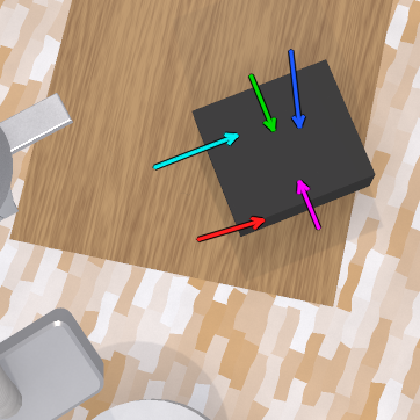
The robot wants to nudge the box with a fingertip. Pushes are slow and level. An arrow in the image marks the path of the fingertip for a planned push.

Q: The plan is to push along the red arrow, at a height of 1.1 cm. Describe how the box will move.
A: It slides, and turns counterclockwise by about 20° (seen from above).
